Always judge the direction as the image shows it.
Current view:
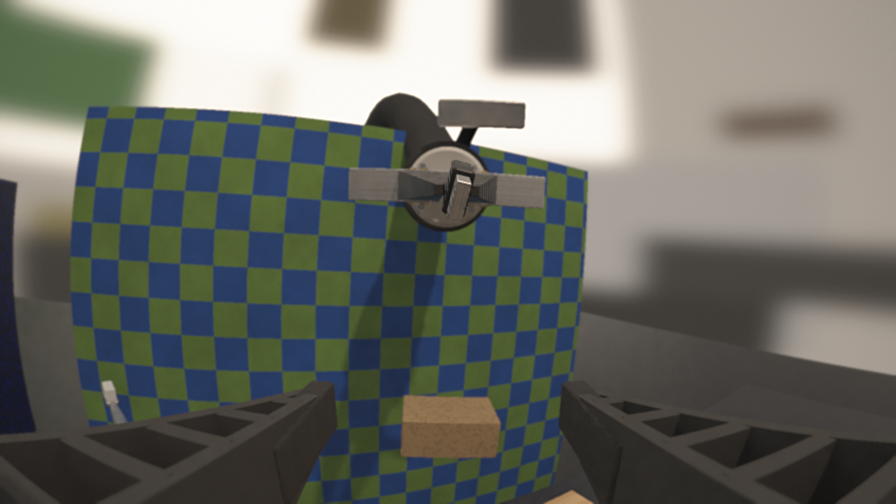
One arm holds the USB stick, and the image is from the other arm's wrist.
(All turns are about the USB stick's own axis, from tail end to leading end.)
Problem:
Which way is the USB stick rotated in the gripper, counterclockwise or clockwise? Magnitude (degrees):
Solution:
Clockwise, 11°
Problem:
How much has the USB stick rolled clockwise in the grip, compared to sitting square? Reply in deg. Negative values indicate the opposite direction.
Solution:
11
